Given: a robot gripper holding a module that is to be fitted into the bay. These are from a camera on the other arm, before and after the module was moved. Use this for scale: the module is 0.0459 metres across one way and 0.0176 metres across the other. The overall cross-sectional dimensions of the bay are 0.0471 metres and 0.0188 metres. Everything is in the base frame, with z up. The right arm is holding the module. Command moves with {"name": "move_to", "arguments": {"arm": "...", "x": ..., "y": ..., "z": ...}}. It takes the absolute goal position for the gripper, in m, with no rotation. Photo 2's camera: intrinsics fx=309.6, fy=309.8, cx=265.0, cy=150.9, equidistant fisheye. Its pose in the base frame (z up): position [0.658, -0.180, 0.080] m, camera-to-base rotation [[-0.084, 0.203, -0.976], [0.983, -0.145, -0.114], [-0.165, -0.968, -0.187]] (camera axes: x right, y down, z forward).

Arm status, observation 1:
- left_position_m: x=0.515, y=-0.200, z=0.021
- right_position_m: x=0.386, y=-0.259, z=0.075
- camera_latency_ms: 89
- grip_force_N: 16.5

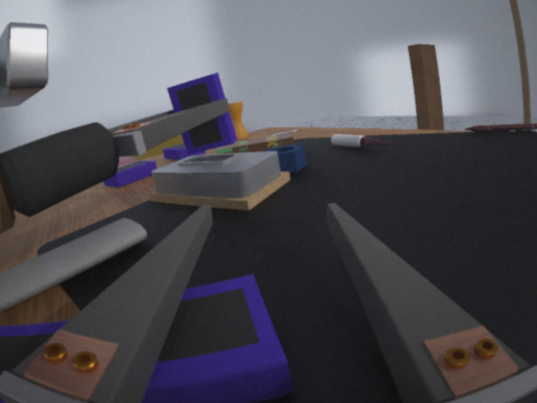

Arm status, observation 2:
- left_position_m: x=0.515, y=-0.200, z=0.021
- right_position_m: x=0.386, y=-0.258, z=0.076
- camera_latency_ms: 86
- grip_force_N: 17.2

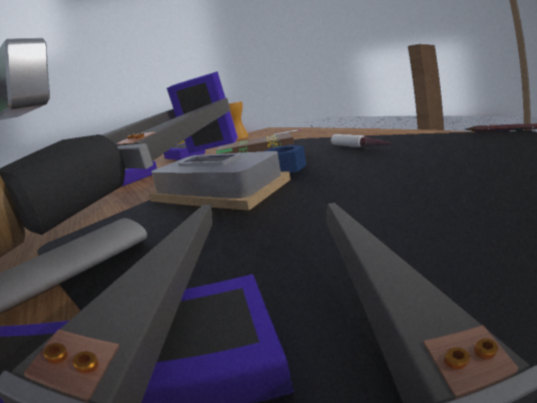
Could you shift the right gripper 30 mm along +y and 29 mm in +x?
{"name": "move_to", "arguments": {"arm": "right", "x": 0.415, "y": -0.228, "z": 0.076}}
